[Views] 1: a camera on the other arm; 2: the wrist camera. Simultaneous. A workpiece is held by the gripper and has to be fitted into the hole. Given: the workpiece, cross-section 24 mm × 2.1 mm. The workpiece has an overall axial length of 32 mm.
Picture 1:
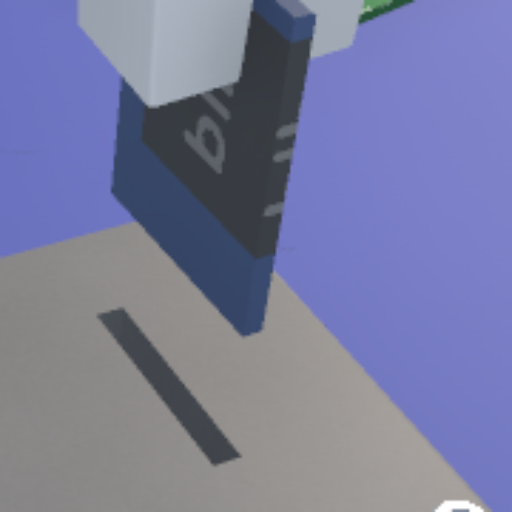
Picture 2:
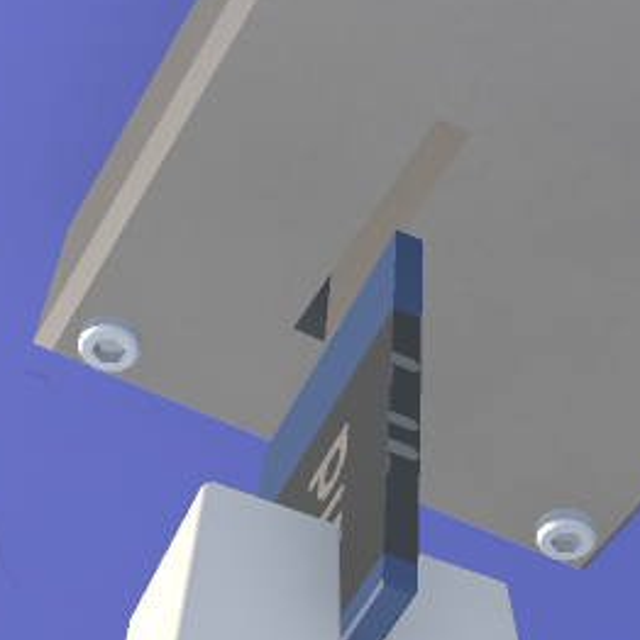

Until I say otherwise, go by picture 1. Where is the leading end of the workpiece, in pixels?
(183, 261)
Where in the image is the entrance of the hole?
(166, 383)
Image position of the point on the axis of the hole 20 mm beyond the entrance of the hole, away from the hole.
(180, 212)
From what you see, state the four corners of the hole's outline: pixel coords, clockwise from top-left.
(96, 315), (122, 307), (241, 457), (213, 465)
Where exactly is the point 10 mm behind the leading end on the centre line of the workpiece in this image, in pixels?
(195, 171)
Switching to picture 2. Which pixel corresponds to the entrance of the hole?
(378, 235)
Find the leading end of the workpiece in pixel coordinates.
(339, 349)
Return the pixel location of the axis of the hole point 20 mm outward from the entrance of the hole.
(370, 413)
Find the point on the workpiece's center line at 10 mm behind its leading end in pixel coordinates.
(332, 445)
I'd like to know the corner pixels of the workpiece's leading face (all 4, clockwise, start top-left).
(396, 227), (423, 238), (288, 460), (263, 451)
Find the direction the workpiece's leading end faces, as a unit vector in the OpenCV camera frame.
[0.07, -0.48, 0.88]
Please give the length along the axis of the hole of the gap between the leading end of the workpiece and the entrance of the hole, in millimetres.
12.9
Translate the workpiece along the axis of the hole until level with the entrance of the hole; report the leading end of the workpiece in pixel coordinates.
(348, 241)
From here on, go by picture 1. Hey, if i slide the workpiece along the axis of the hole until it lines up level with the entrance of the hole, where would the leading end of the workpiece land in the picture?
(174, 367)
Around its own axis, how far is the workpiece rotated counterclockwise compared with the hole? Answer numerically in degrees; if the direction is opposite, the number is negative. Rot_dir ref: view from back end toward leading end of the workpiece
3
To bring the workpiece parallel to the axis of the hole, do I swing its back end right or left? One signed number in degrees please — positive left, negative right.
2
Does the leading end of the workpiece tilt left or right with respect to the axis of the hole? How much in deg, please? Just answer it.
2° left
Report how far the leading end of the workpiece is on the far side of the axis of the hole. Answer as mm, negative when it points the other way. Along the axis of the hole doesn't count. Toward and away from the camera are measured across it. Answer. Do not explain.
2.5
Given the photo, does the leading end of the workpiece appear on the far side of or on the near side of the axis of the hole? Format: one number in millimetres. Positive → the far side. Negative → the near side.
2.5
